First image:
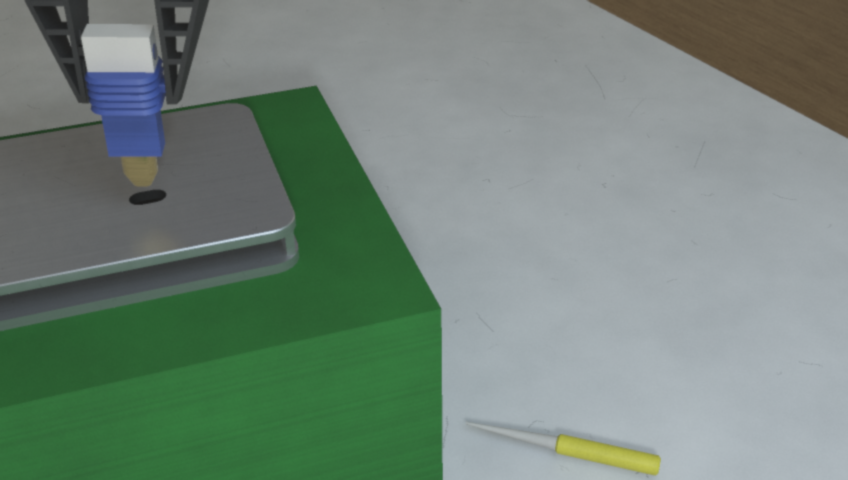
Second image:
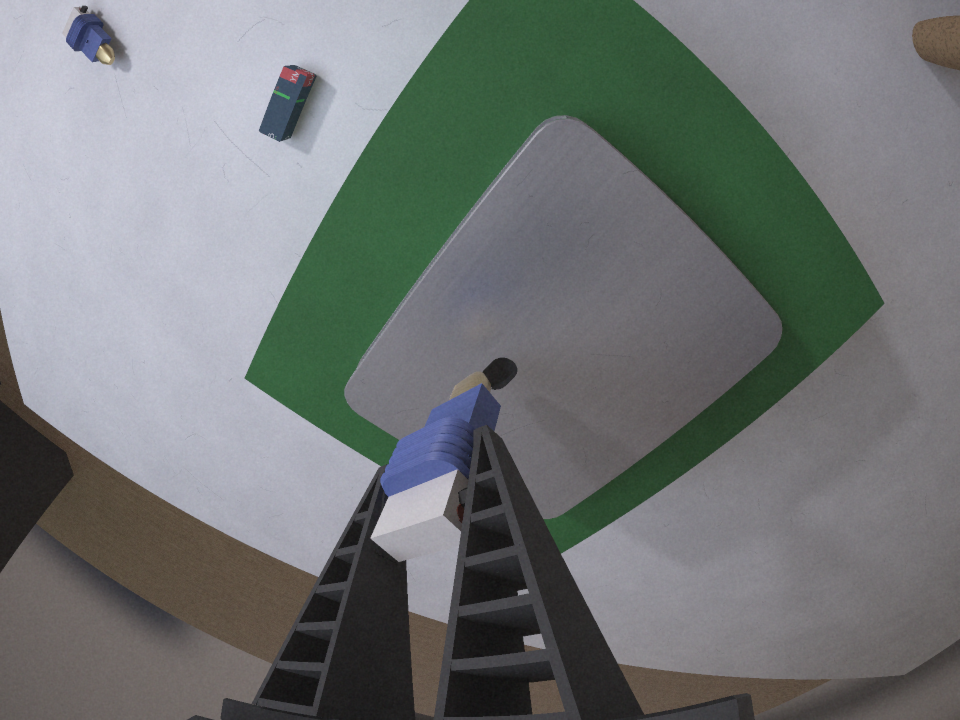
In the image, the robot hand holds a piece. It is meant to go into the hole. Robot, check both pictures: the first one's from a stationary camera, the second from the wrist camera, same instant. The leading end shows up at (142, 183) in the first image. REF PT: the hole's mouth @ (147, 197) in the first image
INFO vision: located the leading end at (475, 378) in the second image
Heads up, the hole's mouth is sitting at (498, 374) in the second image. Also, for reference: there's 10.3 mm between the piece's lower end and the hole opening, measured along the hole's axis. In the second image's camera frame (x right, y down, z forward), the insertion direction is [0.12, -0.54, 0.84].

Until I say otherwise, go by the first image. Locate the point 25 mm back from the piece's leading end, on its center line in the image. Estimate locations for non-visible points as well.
(132, 118)
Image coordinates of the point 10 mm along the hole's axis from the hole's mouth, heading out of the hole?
(142, 172)
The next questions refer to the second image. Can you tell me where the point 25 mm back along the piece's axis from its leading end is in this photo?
(455, 437)
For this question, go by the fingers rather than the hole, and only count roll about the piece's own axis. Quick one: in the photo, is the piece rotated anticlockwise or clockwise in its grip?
It's rotated anticlockwise in its grip.
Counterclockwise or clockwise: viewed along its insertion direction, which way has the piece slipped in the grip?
It has slipped counterclockwise in the grip.
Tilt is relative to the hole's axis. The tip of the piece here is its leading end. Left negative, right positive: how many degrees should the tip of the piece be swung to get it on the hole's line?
-4°
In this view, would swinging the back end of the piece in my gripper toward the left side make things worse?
Yes
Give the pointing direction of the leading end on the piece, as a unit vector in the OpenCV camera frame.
[0.19, -0.52, 0.83]
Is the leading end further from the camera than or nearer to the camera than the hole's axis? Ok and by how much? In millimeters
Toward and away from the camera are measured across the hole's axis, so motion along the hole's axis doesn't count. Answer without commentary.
4 mm nearer
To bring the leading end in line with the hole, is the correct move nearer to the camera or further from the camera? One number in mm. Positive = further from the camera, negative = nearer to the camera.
4
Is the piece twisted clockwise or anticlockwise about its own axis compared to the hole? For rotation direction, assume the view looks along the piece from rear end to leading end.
Clockwise
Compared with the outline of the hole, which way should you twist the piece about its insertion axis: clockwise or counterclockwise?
Twist it counterclockwise.
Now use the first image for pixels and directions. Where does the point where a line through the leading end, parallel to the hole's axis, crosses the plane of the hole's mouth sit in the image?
(148, 208)
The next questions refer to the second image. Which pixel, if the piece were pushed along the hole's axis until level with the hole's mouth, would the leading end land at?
(480, 358)
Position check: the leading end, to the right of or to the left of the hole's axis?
Left
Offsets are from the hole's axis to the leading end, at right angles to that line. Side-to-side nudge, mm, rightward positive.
6 mm
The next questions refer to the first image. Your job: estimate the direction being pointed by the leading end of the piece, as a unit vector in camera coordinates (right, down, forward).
[-0.03, 0.78, 0.62]
